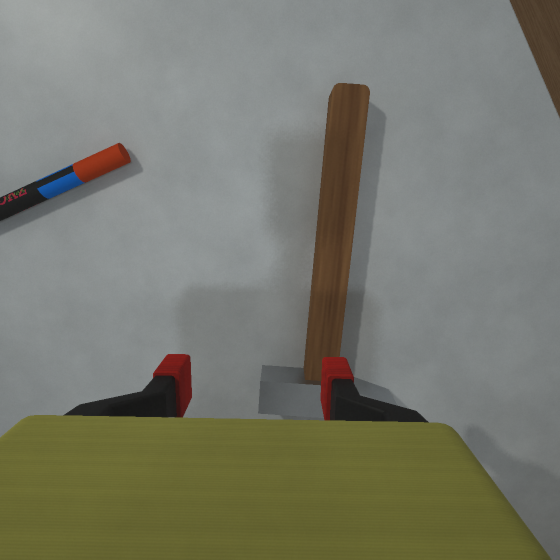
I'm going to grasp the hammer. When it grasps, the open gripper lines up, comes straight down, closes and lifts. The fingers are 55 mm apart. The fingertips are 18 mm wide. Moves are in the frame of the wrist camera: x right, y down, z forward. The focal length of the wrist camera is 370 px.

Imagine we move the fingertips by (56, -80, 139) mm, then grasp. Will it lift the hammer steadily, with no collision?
No.

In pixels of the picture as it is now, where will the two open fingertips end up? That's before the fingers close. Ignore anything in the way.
(303, 230) and (371, 232)

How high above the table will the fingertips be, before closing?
16 mm

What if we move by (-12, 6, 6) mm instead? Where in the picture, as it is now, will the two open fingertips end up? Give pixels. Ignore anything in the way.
(168, 386) and (293, 389)

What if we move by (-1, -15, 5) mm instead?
(191, 338) and (316, 340)

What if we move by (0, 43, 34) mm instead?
(207, 442) and (313, 444)

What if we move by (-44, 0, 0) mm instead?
(87, 376) and (216, 379)

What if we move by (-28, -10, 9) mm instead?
(132, 349) and (255, 351)

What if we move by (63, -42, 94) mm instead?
(317, 279) and (398, 280)

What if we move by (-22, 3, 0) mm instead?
(138, 384) and (268, 386)
